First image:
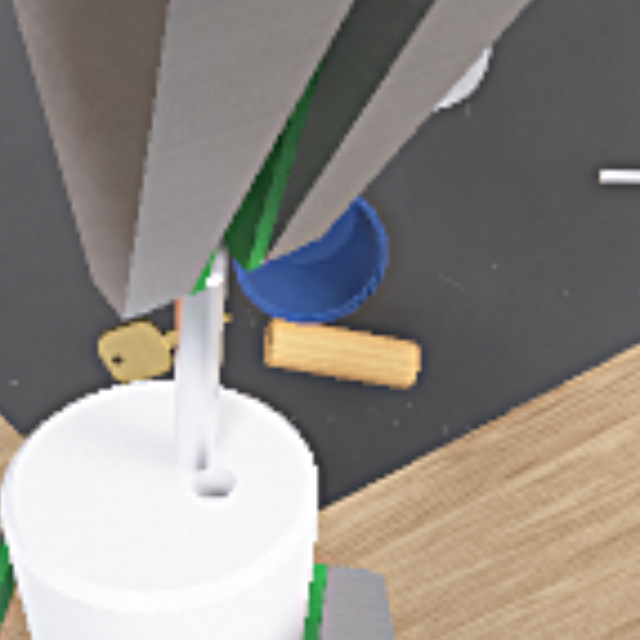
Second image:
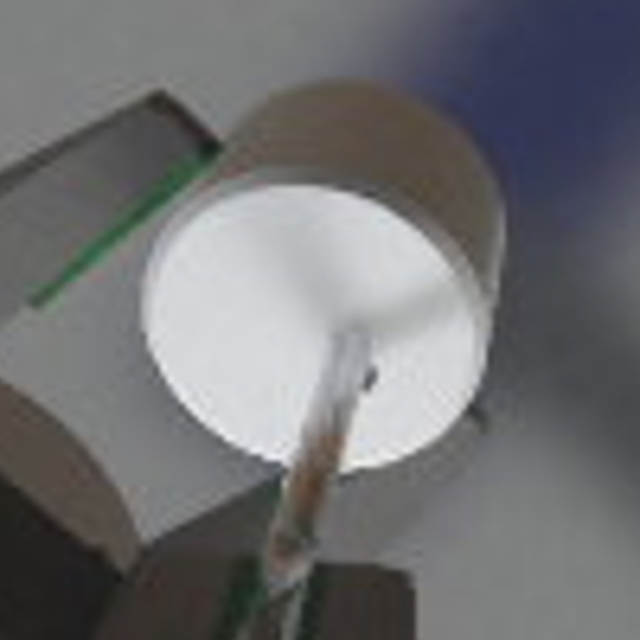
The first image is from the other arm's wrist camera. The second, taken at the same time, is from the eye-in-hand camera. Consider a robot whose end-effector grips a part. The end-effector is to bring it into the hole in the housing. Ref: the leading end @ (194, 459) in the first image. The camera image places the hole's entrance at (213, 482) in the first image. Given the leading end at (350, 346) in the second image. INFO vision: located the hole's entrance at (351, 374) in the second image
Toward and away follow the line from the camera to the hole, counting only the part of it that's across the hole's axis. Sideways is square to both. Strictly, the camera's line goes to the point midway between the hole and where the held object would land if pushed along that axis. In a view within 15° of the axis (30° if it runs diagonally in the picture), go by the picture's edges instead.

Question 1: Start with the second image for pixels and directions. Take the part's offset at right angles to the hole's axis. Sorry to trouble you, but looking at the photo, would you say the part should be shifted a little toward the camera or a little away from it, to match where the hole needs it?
away
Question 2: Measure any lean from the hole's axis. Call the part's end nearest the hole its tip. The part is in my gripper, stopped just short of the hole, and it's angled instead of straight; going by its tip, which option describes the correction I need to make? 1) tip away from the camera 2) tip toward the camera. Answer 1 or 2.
1
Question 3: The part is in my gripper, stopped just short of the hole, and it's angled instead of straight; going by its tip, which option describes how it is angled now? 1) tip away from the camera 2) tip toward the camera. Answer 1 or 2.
2
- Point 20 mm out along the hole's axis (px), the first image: (208, 348)
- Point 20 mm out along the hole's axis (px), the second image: (316, 482)
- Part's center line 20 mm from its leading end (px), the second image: (313, 474)
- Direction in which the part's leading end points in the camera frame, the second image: [0.05, -0.62, 0.78]
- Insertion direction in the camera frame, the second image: [0.03, -0.52, 0.85]
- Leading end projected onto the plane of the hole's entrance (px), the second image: (351, 343)
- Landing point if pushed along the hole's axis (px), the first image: (194, 463)
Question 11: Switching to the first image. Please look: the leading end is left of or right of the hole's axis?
Left
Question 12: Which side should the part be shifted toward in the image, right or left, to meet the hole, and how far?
Right, 2.1 mm
